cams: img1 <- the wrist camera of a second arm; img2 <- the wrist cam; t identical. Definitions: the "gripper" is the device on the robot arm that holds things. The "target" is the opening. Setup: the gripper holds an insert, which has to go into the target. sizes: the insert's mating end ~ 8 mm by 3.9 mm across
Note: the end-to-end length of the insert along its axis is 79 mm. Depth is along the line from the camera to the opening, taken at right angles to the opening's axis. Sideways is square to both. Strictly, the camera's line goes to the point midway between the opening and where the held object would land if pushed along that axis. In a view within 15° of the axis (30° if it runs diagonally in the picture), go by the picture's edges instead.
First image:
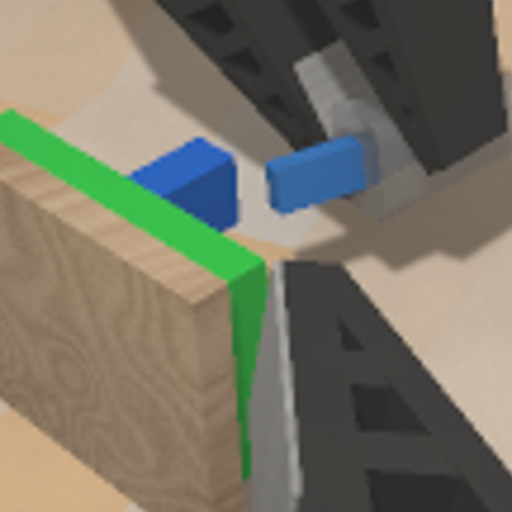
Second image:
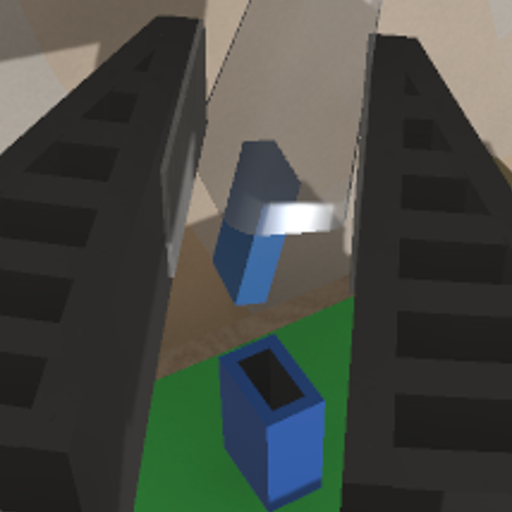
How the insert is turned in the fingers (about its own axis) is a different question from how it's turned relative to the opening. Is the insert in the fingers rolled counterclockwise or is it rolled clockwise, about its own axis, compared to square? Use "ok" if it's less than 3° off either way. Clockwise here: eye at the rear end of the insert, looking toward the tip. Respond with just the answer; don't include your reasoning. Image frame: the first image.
Counterclockwise
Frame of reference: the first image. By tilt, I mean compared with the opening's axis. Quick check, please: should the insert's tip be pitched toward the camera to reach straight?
Yes
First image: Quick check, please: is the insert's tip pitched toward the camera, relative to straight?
No
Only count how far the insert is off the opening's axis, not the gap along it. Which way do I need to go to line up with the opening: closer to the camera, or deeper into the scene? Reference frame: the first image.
Closer to the camera.
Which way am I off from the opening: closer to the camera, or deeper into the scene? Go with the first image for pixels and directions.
Deeper into the scene.
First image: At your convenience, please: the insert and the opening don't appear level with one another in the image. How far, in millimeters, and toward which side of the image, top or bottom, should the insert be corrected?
Toward the top, 5.4 mm
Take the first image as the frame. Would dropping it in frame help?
No
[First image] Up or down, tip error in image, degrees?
Up 11°
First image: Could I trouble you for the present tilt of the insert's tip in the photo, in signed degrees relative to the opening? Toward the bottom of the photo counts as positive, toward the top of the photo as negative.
-11°
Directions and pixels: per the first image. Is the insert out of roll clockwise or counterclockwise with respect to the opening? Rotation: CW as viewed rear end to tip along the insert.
Clockwise
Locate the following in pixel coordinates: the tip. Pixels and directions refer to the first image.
[272, 189]
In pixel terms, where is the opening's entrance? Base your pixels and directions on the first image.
[219, 179]
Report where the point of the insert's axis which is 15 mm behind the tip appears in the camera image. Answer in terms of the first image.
[354, 162]
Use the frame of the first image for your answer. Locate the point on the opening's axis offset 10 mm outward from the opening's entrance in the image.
[266, 152]
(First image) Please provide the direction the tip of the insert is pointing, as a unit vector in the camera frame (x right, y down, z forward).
[-0.90, 0.26, -0.36]
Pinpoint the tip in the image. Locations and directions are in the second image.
[238, 282]
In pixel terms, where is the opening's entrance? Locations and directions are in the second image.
[270, 379]
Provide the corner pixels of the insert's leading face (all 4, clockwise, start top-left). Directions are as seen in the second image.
[211, 262], [241, 259], [265, 303], [234, 306]
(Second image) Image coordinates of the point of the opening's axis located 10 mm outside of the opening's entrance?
[270, 329]
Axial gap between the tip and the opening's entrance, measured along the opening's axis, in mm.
10.9 mm
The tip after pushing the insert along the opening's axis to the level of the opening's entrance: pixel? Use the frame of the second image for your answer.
[239, 338]
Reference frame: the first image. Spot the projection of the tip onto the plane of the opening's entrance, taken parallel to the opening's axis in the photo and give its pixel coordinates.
[221, 219]
